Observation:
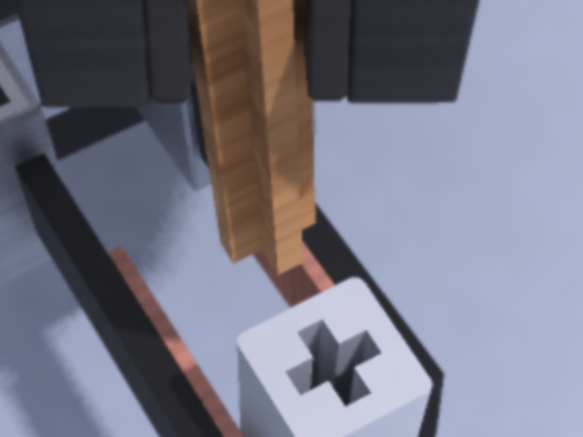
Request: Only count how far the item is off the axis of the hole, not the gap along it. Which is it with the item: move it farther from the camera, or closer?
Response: Move it closer to the camera, 9 mm.

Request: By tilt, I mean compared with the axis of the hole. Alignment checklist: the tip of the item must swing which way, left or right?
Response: left

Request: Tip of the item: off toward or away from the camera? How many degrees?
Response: Away, 1.7°

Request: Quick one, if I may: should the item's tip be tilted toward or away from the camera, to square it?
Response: Toward

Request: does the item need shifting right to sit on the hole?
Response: yes

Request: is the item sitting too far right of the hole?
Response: no

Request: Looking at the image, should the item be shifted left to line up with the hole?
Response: No
